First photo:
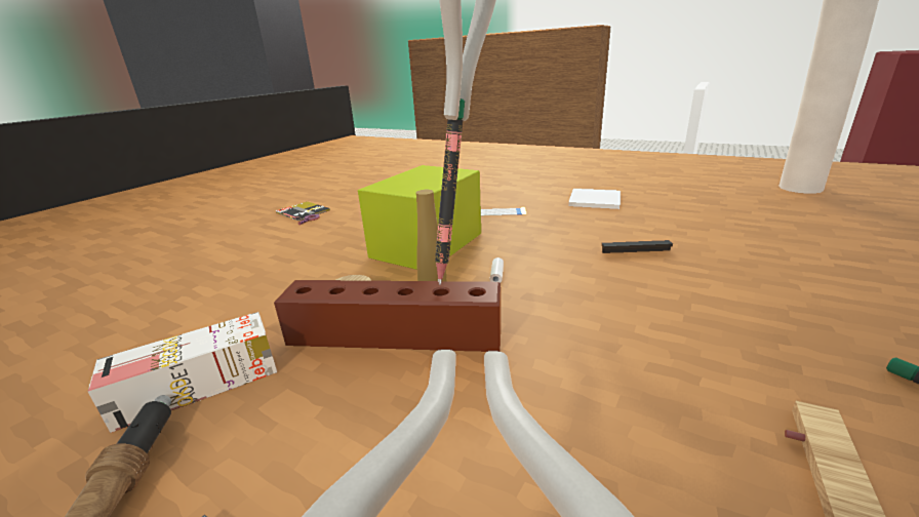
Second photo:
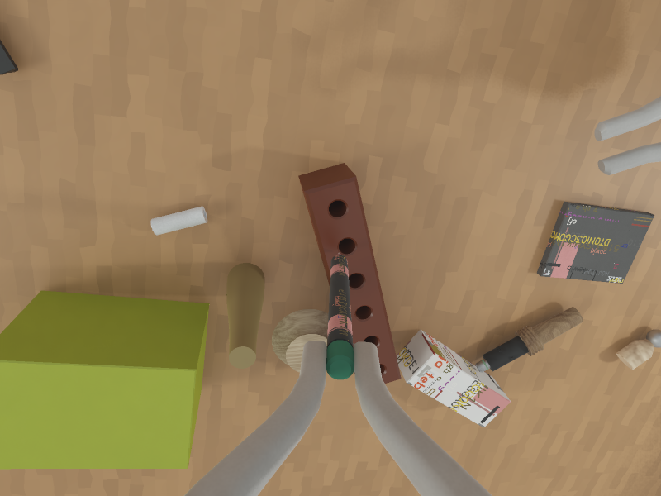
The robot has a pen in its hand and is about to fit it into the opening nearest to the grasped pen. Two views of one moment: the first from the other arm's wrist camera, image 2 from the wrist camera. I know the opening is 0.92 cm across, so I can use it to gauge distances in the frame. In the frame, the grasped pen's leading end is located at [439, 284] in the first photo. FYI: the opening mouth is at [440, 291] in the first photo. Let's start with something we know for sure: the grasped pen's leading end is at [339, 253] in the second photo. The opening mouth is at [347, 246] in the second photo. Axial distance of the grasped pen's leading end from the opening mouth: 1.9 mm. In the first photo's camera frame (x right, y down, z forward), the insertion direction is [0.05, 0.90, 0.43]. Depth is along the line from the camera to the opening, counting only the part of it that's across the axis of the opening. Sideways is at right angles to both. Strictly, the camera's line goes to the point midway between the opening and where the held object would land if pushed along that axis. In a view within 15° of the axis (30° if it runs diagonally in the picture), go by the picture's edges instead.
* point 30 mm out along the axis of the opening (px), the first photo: [437, 245]
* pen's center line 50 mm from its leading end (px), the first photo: [447, 203]
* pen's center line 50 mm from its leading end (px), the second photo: [339, 291]
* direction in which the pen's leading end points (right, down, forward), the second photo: [0.02, -0.30, 0.95]
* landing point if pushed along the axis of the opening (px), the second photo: [338, 251]
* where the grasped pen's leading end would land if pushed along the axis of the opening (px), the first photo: [439, 287]
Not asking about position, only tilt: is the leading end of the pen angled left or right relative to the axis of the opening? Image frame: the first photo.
left
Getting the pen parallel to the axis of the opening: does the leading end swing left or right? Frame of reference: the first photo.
right
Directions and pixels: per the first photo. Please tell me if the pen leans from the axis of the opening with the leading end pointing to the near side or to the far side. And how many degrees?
near side, 7°
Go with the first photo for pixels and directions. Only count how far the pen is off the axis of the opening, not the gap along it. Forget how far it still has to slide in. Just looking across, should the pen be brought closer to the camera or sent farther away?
closer
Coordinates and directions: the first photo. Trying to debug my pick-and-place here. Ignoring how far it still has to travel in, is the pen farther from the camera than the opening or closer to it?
Farther
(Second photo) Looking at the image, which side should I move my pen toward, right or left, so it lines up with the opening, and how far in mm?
Right, 5 mm
